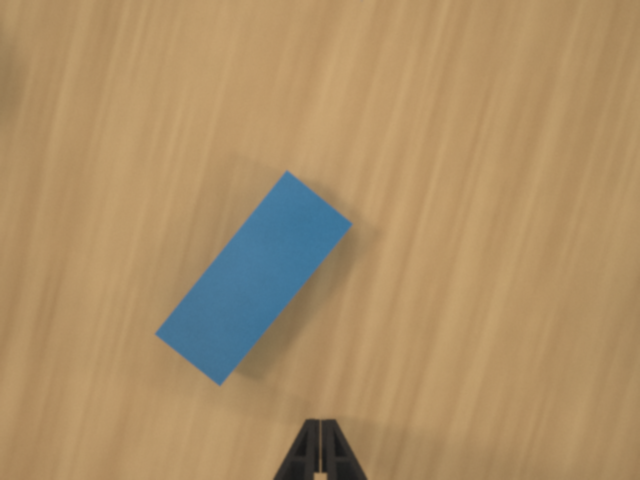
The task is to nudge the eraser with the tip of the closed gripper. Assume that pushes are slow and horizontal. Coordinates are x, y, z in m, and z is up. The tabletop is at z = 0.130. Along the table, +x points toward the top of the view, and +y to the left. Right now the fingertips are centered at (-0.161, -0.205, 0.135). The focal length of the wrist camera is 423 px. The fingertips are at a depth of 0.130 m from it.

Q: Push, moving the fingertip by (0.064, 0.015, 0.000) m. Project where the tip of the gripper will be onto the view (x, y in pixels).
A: (271, 221)

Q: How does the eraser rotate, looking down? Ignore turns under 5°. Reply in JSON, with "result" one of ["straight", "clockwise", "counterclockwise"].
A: {"result": "counterclockwise"}

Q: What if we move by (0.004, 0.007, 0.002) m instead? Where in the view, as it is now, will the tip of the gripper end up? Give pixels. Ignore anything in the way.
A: (297, 421)
